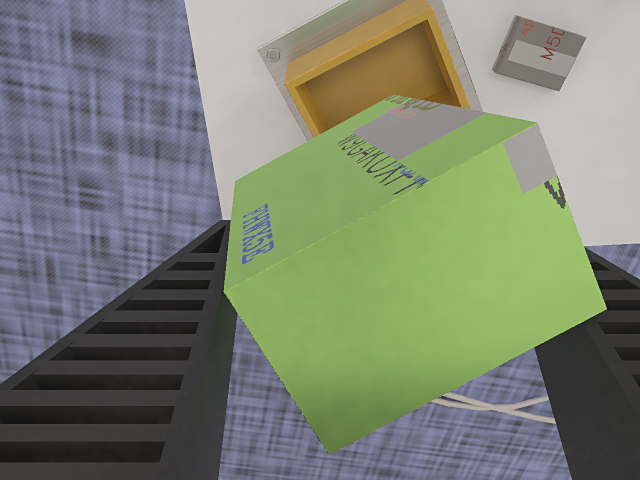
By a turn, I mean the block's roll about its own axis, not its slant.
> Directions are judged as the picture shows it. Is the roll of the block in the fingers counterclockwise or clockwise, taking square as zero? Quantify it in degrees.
counterclockwise, 27.5°
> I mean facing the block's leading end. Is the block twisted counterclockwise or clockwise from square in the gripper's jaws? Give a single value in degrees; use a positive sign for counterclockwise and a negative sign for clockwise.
-27.5
